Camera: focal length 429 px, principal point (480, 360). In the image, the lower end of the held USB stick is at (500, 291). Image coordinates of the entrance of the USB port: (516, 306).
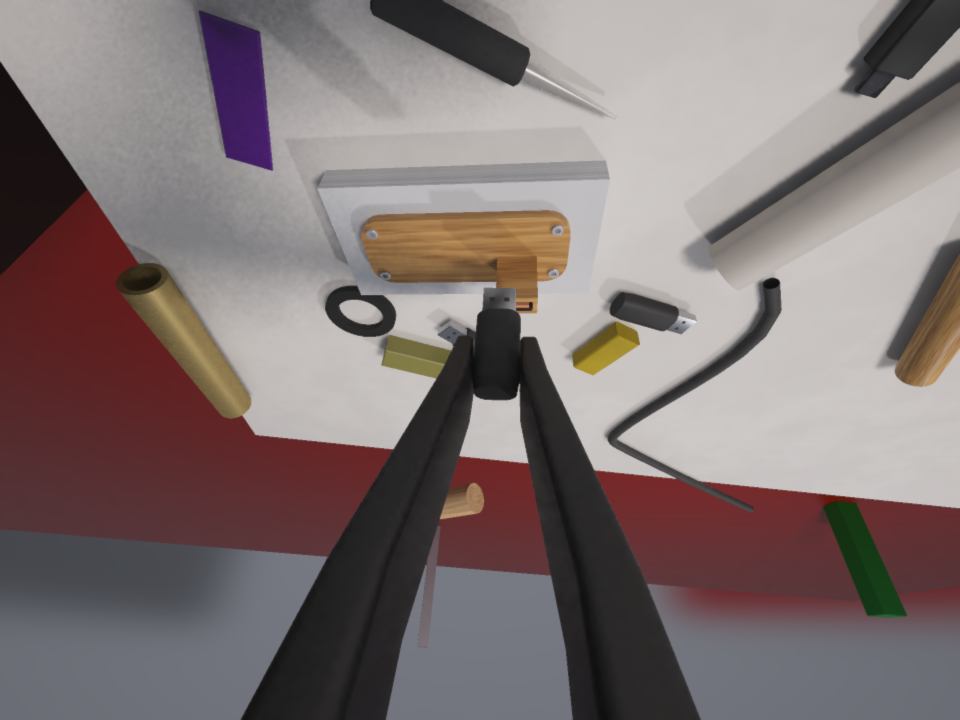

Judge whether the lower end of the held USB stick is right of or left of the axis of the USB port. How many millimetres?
7 mm left

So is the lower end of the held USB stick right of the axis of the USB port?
No

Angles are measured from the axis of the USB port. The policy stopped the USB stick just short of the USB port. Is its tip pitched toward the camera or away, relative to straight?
Its tip is pitched toward the camera.

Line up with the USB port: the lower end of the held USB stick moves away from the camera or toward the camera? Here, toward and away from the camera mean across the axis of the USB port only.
Away

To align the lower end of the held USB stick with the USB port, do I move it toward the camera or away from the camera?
Away
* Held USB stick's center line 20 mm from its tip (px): (498, 335)
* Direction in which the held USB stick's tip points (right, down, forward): [0.06, -0.84, 0.54]
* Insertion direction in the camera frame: [0.05, -0.81, 0.58]
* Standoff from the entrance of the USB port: 3 mm
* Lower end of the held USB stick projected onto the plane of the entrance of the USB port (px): (500, 286)
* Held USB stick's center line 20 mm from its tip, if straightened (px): (498, 333)
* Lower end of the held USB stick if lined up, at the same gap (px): (516, 311)
